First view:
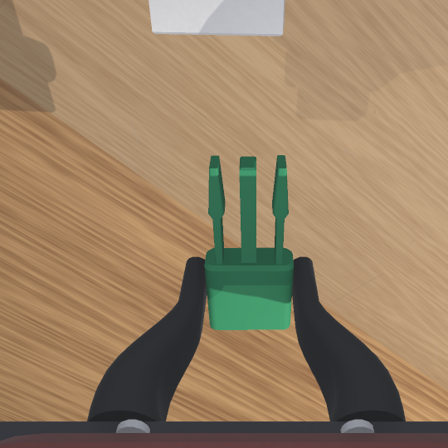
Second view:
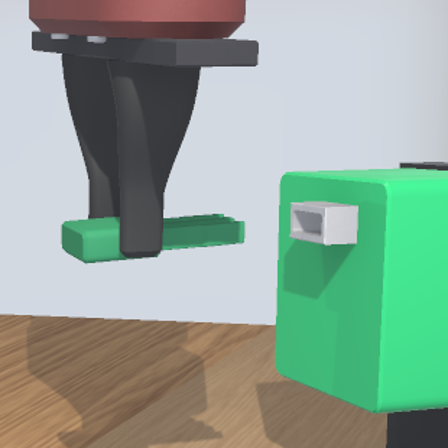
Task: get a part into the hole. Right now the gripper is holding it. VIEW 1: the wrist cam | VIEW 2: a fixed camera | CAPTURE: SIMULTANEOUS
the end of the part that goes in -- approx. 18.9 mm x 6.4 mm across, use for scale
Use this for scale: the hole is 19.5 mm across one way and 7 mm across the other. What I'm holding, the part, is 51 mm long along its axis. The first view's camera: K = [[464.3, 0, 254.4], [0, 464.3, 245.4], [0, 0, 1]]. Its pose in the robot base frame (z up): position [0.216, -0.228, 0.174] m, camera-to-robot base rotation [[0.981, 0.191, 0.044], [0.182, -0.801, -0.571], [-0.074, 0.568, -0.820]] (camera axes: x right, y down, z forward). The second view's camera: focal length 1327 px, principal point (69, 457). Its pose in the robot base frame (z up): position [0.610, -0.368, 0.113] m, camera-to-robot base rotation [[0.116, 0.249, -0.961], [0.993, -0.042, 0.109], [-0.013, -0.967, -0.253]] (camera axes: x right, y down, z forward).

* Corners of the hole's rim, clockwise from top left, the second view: (293, 209), (322, 213), (321, 237), (292, 232)
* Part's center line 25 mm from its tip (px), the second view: (154, 234)

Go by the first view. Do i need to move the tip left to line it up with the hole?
Yes

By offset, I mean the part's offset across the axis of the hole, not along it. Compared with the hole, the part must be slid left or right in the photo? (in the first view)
Left
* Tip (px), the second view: (232, 228)
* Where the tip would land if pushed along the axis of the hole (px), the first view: (247, 30)
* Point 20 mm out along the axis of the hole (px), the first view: (224, 130)
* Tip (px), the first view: (248, 161)

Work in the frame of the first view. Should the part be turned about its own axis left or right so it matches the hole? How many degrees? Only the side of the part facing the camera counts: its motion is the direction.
4° left

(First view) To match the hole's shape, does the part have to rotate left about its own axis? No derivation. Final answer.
Yes
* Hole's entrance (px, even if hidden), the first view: (221, 29)

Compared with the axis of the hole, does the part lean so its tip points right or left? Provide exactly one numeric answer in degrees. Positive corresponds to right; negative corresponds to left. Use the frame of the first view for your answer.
0

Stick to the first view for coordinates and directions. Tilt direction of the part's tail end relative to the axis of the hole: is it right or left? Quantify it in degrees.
0°
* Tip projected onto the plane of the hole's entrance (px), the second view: (314, 224)

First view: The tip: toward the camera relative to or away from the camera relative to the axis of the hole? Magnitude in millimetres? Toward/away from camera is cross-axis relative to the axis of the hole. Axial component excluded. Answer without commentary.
0.5 mm toward

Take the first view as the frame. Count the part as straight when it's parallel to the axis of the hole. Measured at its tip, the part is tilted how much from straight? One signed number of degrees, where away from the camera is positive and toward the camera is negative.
-2°

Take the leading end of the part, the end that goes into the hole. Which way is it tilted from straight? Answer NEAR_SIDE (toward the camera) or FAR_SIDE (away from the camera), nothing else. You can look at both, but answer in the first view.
NEAR_SIDE
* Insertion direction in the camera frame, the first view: [0.00, -0.82, -0.57]
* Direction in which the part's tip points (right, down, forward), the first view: [0.00, -0.80, -0.60]
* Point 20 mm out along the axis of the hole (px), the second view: (247, 225)
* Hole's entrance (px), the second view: (307, 223)
